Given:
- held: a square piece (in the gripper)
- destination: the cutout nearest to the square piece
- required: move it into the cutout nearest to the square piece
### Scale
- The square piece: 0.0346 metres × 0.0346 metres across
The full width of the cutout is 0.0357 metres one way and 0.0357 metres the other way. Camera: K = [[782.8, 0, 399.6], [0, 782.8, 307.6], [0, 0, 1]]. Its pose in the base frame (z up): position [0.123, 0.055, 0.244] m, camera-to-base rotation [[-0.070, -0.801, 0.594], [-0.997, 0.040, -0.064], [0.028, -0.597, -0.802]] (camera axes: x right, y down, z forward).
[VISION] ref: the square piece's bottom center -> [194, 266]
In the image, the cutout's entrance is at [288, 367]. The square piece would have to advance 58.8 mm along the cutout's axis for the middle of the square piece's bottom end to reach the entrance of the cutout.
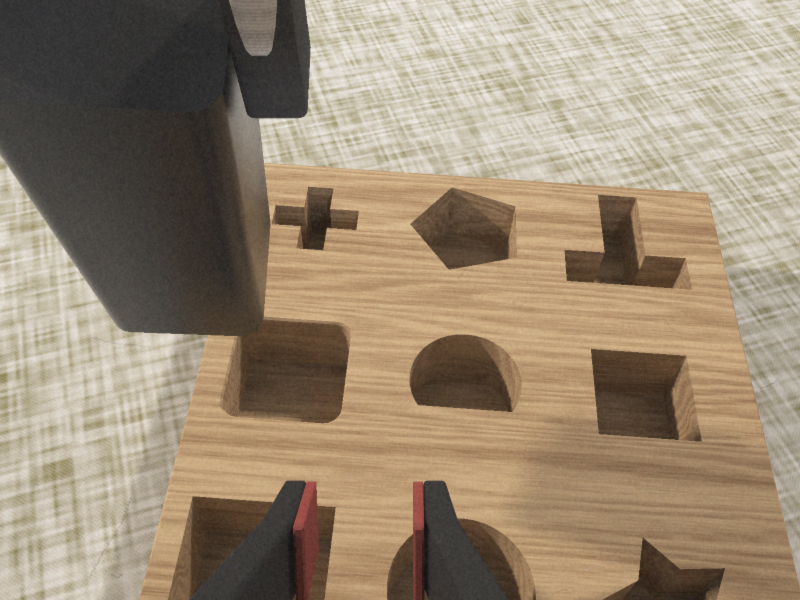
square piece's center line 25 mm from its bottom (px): [177, 216]
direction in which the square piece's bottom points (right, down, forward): [-0.10, 0.36, 0.93]
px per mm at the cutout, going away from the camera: 2.7
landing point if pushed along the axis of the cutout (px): [230, 391]
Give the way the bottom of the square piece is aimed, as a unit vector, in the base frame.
[0.27, 0.06, -0.96]
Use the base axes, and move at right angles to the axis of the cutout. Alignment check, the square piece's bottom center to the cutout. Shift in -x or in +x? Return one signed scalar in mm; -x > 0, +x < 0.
-8
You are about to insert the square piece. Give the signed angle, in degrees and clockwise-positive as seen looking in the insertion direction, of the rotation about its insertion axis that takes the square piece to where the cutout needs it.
+5°
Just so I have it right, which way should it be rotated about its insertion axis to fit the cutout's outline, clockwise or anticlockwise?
Clockwise
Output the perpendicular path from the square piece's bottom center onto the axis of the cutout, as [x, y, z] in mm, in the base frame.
[7.6, -17.2, 0.0]
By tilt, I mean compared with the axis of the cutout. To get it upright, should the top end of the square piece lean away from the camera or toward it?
away
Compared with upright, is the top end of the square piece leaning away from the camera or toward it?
toward
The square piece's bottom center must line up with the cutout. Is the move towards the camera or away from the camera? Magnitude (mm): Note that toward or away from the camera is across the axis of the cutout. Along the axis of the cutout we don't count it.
4 mm away
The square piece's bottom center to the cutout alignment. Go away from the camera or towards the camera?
away
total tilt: 16 deg
